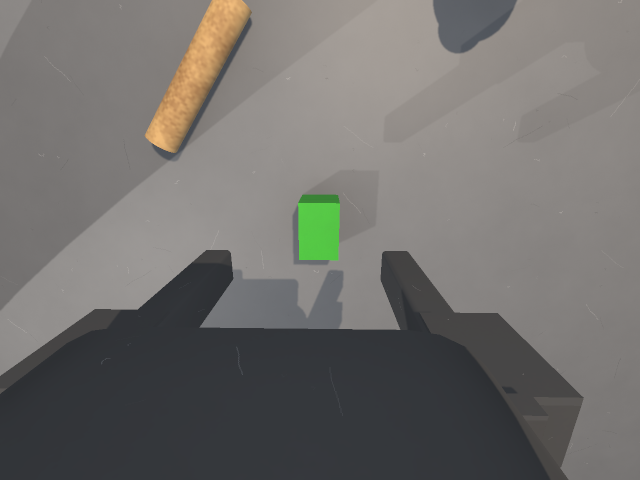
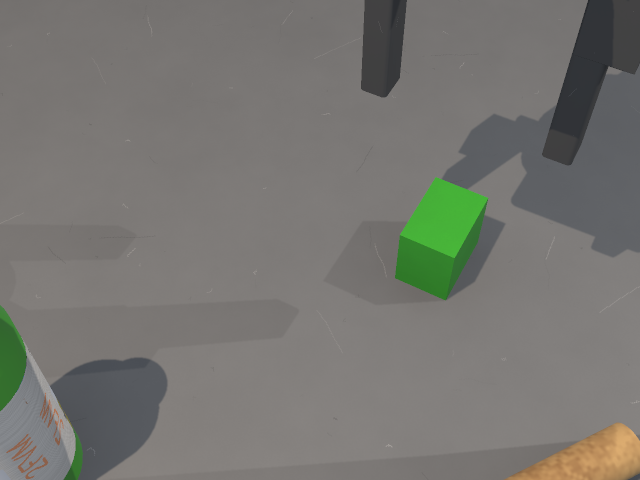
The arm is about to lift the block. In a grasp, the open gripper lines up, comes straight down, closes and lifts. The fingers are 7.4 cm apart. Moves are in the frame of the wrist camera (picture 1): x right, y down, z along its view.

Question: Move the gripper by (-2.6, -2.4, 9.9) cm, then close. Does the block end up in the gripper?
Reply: No.

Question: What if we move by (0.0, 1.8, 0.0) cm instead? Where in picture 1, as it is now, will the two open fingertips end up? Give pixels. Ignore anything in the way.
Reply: (233, 301) and (380, 302)

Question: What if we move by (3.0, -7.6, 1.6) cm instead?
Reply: (295, 126) and (428, 126)

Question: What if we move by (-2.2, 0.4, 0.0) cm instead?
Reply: (189, 273) and (336, 274)

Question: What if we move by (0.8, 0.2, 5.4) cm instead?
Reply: (267, 261) and (375, 261)
